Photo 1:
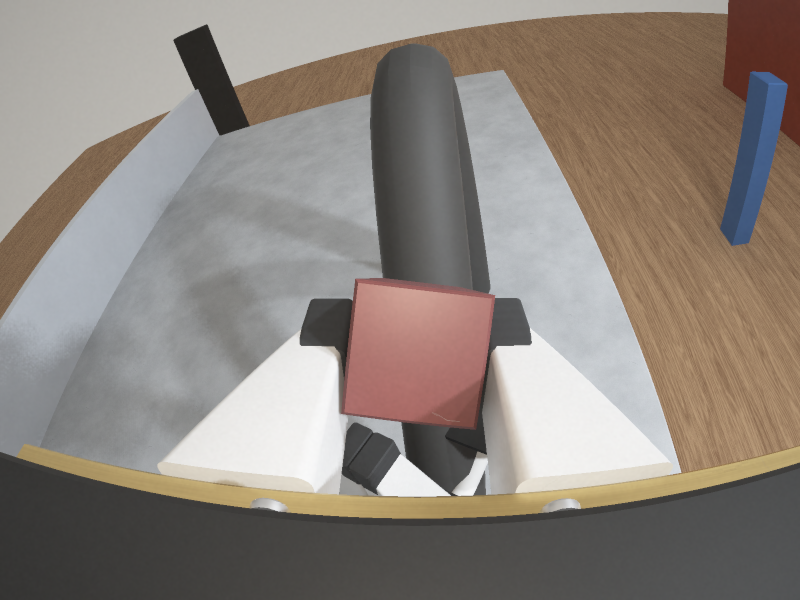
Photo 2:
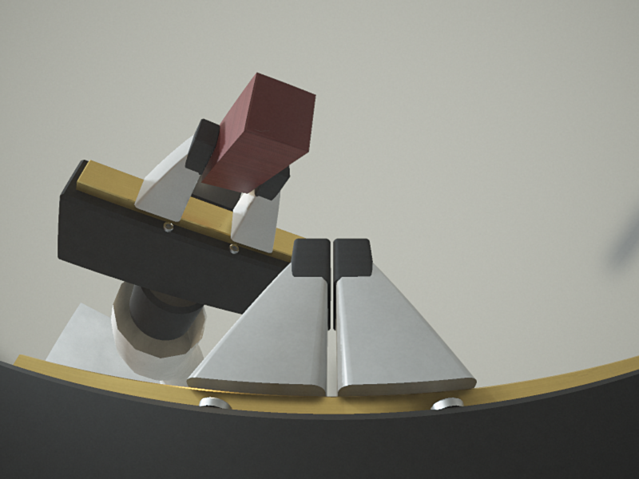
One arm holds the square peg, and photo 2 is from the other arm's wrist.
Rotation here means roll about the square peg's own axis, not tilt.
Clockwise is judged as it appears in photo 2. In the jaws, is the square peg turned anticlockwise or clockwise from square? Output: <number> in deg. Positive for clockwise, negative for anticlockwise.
-7
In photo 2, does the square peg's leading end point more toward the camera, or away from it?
toward
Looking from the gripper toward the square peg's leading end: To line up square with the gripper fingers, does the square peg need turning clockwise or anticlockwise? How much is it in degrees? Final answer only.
anticlockwise, 7°
